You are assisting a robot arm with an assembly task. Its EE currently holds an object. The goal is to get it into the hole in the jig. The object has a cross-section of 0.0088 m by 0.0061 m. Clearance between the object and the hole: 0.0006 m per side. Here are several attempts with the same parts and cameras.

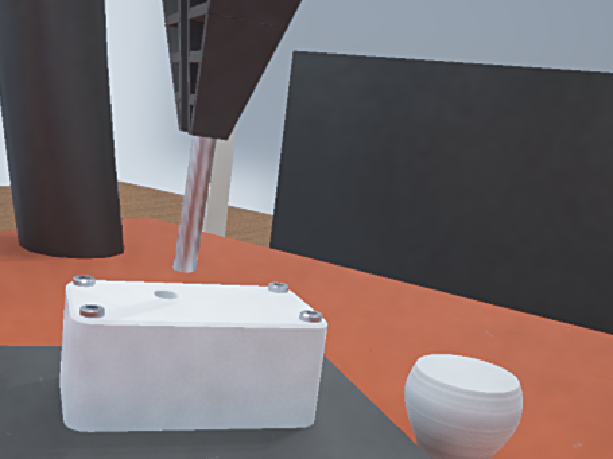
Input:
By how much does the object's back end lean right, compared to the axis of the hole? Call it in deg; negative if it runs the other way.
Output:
+3

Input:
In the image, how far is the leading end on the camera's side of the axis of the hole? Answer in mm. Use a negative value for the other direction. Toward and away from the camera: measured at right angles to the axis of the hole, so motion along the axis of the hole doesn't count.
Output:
+3.8

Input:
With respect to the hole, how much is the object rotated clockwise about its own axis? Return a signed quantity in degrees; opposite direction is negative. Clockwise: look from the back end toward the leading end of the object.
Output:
+31

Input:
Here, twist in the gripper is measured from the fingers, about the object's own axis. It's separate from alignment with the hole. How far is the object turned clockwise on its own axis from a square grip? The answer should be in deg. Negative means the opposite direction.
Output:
+31
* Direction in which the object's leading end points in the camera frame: [-0.16, 0.95, 0.27]

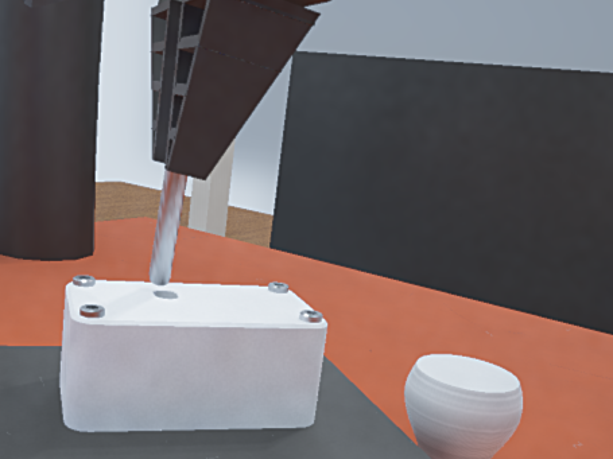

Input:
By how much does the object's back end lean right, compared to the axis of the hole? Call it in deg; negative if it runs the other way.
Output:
+3

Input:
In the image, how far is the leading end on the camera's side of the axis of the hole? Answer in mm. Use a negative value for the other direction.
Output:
-4.0

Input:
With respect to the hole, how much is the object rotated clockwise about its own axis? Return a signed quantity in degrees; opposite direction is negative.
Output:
0

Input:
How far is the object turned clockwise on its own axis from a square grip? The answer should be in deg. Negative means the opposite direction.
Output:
0
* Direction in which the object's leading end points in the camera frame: [-0.19, 0.78, 0.59]

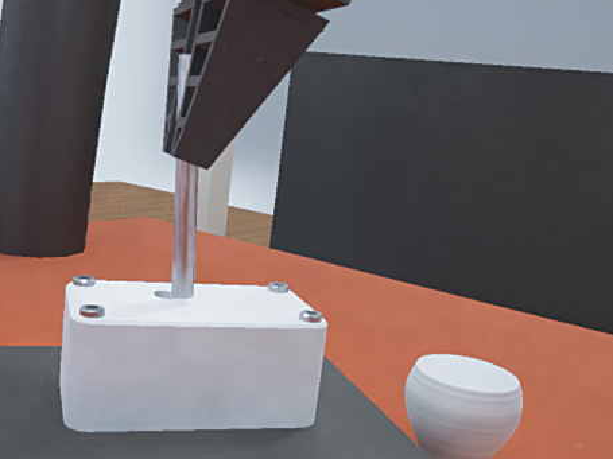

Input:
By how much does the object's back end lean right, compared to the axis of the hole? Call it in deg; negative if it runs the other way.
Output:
-3

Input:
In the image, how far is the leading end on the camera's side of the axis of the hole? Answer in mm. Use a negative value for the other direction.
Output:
+6.0

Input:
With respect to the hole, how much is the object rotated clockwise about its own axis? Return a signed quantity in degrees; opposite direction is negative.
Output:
0

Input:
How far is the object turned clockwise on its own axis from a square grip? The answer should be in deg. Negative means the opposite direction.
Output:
0
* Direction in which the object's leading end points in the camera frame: [-0.05, 0.97, 0.25]

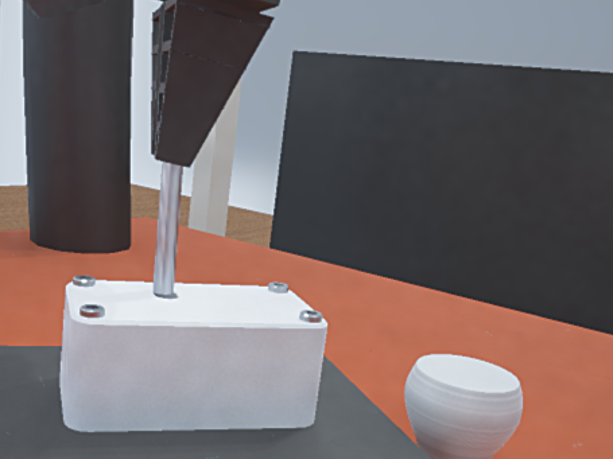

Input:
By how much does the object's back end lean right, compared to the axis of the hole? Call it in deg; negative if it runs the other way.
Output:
-1

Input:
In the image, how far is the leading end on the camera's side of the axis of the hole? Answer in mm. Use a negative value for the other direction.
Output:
-1.3

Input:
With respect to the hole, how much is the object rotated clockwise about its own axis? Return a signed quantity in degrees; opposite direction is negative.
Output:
+20

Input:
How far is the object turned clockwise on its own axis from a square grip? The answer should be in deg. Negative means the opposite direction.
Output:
+16
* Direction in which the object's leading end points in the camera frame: [-0.09, 0.99, 0.14]

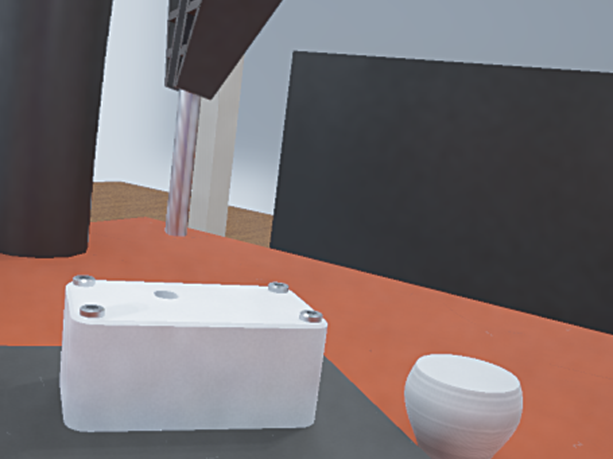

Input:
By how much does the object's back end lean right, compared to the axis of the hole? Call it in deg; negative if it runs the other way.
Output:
0

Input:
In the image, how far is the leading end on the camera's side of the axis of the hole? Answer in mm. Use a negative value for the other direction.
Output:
+7.4

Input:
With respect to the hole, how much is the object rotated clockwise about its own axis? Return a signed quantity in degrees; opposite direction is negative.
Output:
+3

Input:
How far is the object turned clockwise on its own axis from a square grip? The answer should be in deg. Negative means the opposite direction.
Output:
+3
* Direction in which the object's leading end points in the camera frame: [-0.12, 0.96, 0.24]

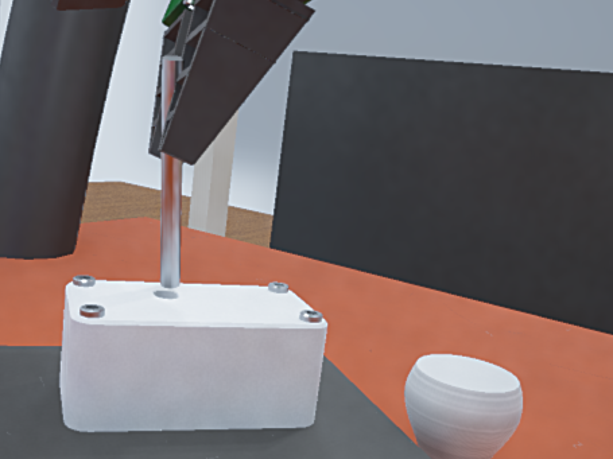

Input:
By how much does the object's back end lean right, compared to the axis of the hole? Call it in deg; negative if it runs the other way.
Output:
-4

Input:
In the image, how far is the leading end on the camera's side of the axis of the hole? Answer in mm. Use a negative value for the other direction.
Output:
-6.6

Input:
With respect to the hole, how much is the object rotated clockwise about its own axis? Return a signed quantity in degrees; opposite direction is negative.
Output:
+5

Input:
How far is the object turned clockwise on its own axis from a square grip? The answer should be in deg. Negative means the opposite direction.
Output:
+7
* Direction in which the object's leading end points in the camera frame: [-0.05, 0.92, 0.38]
